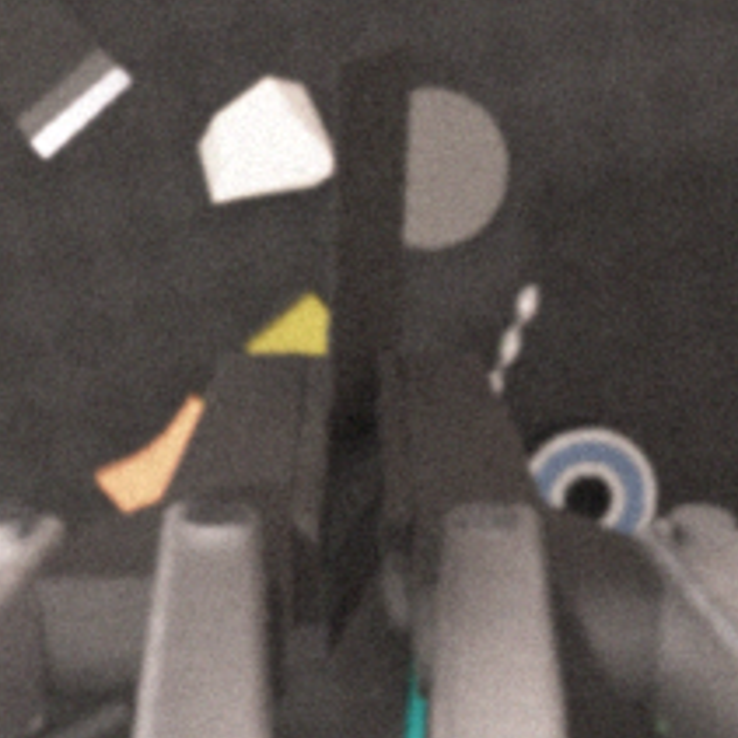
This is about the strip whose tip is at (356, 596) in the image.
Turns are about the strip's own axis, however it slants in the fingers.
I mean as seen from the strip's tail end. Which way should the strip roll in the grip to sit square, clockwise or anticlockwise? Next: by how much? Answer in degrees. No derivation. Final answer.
15° anticlockwise

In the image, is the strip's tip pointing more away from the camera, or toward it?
away
